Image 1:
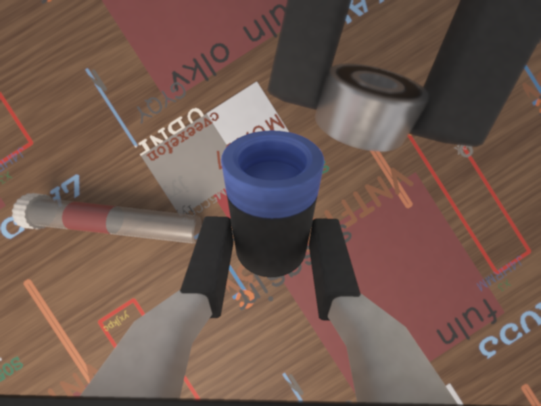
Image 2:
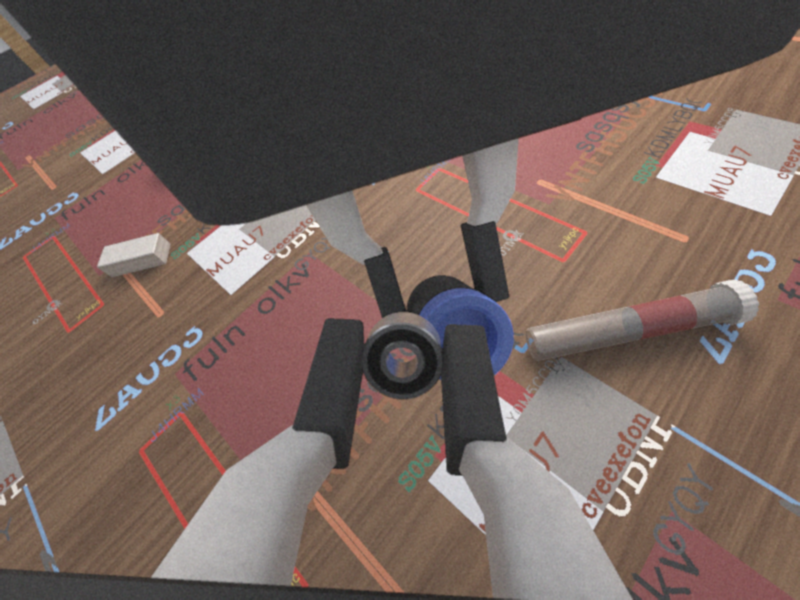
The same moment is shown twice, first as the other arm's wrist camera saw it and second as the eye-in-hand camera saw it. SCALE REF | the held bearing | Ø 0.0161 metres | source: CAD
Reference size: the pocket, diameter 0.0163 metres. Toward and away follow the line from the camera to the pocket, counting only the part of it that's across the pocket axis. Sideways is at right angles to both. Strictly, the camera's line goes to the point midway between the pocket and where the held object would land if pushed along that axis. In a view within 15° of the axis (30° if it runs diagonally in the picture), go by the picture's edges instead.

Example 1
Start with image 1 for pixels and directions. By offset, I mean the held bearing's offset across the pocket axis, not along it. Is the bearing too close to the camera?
Yes.
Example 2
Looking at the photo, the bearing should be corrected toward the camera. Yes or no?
No
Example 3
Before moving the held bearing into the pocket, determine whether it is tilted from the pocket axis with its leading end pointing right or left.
Left
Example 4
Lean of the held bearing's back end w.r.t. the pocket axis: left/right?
Right
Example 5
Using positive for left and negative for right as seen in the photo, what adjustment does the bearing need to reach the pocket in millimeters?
+16.4 mm
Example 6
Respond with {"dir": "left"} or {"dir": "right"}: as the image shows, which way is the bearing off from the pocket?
{"dir": "right"}
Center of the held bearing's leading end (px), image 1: (358, 125)
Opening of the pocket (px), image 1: (272, 155)
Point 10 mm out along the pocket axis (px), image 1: (273, 113)
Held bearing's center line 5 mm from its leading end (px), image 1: (370, 97)
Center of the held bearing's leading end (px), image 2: (403, 348)
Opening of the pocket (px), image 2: (467, 341)
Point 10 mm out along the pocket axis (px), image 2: (478, 355)
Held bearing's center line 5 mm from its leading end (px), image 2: (402, 357)
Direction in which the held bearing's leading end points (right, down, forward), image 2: [0.05, -0.23, 0.97]
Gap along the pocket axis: 11.5 mm
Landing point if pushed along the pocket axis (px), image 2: (399, 333)
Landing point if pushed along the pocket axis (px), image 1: (344, 175)
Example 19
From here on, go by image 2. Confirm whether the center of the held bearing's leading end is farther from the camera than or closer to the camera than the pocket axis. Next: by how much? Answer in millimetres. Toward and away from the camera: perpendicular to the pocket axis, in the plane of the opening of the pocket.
10.2 mm closer
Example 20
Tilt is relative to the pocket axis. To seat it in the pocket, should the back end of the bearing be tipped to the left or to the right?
right
